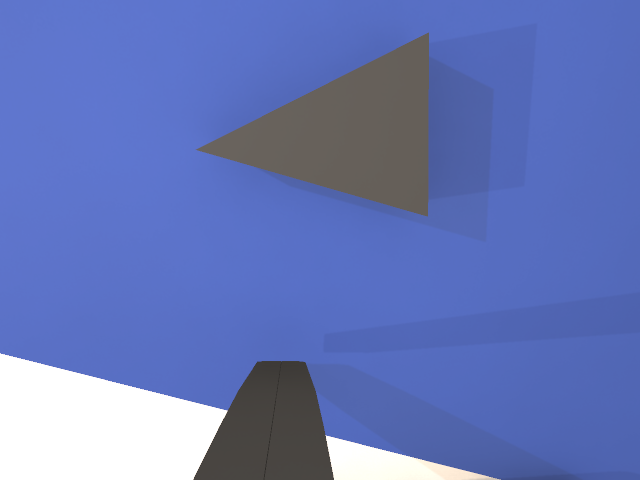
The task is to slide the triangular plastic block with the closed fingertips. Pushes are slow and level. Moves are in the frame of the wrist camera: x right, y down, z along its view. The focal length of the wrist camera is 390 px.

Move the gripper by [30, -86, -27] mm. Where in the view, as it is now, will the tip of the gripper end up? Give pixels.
[387, 66]

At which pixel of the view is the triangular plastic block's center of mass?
[347, 135]

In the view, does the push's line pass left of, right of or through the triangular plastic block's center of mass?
Right of it

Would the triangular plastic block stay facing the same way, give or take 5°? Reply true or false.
false
